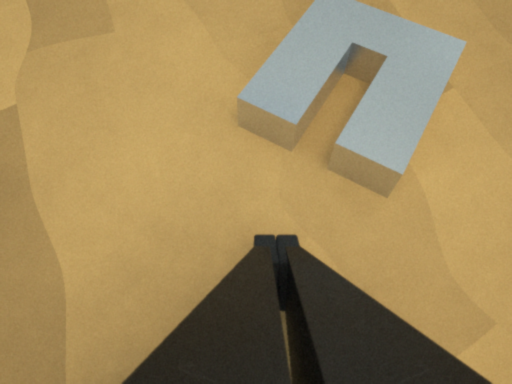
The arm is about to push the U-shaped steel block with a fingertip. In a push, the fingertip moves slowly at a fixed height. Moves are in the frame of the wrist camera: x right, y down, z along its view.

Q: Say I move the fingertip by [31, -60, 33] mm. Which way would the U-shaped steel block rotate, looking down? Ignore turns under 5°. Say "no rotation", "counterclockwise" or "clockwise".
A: no rotation
